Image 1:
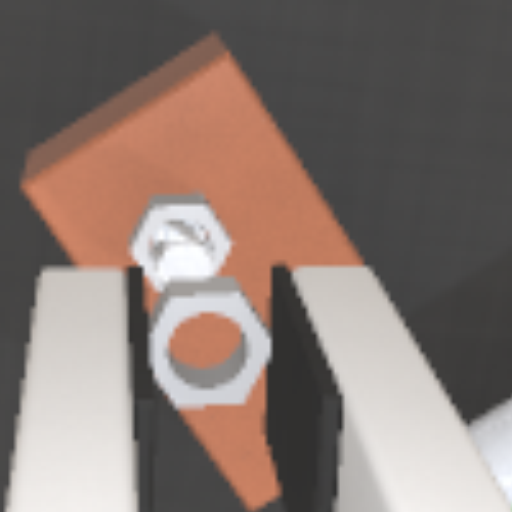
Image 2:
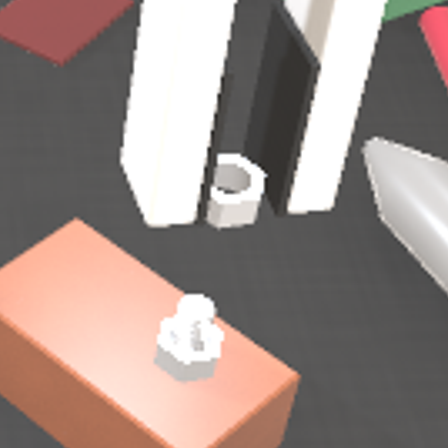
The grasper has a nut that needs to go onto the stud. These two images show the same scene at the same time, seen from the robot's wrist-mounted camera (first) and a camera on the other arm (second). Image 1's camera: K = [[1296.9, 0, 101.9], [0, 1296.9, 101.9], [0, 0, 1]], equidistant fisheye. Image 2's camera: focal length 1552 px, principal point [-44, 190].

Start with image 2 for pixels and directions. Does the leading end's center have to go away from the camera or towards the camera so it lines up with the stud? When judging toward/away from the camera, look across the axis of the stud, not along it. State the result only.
Away
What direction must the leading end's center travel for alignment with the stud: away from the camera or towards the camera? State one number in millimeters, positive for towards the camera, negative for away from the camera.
-1.9
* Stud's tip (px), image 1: [185, 267]
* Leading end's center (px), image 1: [202, 331]
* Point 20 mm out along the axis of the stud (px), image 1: [195, 316]
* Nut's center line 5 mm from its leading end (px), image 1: [206, 345]
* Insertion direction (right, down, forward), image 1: [0.00, -0.17, 0.98]
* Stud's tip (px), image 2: [197, 307]
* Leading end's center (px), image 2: [223, 203]
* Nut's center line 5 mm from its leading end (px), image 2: [227, 185]
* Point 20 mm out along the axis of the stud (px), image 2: [211, 237]
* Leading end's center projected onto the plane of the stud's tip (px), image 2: [199, 314]
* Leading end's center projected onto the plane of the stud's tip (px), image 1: [185, 253]
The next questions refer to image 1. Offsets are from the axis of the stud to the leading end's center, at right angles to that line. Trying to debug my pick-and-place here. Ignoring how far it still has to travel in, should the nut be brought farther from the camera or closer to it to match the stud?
Farther
